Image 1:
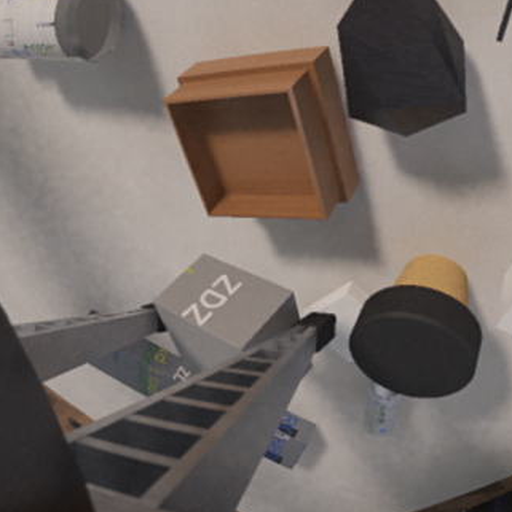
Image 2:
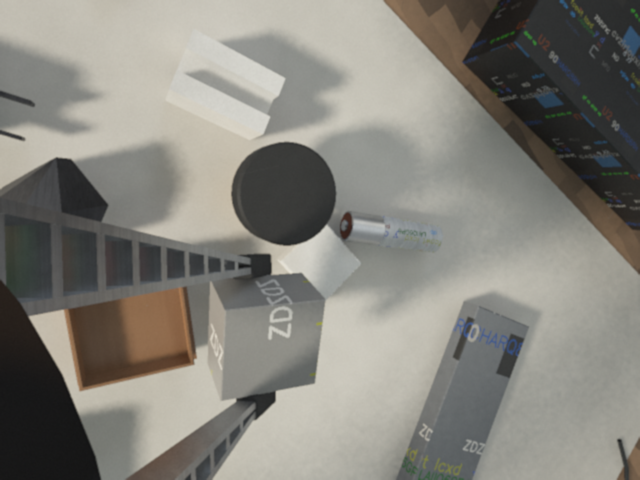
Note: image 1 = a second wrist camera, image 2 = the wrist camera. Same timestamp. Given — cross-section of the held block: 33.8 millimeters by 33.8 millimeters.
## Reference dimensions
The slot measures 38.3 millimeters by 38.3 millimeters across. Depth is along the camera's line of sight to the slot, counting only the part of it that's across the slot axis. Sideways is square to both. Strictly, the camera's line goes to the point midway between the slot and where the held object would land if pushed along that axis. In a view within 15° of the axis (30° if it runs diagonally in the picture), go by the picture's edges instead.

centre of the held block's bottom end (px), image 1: [259, 310]
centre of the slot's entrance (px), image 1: [243, 159]
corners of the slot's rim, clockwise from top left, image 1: [167, 103], [287, 92], [322, 217], [209, 214]
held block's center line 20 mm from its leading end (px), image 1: [216, 356]
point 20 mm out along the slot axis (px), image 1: [208, 200]
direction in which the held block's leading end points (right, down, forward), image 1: [0.57, -0.58, 0.59]
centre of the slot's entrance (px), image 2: [130, 326]
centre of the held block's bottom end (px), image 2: [254, 317]
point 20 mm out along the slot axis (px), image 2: [130, 342]
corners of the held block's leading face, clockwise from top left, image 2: [210, 279], [301, 272], [293, 349], [207, 362]
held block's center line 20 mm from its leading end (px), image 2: [271, 346]
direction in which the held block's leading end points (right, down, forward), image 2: [-0.40, -0.35, 0.85]
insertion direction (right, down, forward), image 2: [-0.36, -0.11, 0.93]
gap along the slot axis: 15.9 mm
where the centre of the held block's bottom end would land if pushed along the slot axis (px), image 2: [245, 306]
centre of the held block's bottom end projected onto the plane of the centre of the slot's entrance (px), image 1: [280, 276]
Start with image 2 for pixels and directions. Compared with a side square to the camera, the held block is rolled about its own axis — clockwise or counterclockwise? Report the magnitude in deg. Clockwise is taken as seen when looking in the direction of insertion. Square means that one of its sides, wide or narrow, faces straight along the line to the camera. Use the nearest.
clockwise, 29°
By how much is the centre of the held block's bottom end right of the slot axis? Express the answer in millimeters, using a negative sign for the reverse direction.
41.4
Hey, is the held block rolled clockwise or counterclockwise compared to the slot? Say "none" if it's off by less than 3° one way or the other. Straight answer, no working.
clockwise
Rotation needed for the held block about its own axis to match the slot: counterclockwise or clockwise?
counterclockwise
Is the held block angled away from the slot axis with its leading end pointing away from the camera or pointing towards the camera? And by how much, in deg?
towards, 15°
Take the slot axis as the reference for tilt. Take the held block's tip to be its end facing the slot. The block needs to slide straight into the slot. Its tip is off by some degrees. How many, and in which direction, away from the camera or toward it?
15 degrees, toward the camera.
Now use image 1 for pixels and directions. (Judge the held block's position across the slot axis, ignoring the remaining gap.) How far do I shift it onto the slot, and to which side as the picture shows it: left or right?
28.7 mm to the left
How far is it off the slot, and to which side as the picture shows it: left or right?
28.7 mm to the right
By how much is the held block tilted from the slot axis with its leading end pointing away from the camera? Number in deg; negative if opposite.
-11
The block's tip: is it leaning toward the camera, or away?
toward
